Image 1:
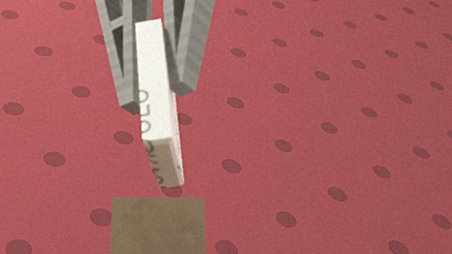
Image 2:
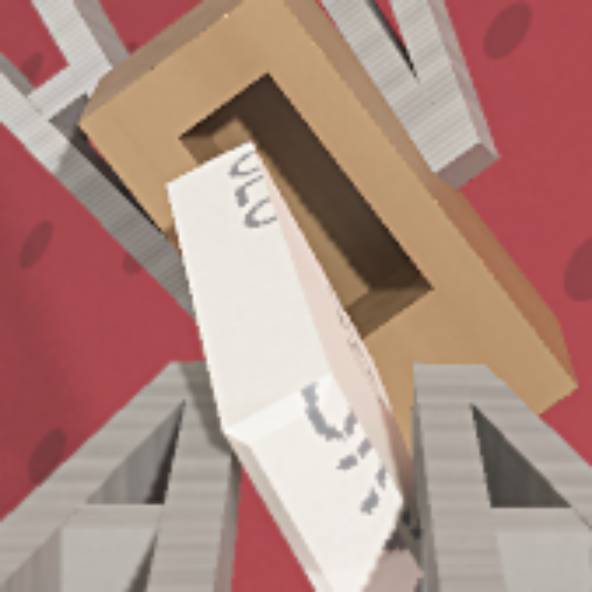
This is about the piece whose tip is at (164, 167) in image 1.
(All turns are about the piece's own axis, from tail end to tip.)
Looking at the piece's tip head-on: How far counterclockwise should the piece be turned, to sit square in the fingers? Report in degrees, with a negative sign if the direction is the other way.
27
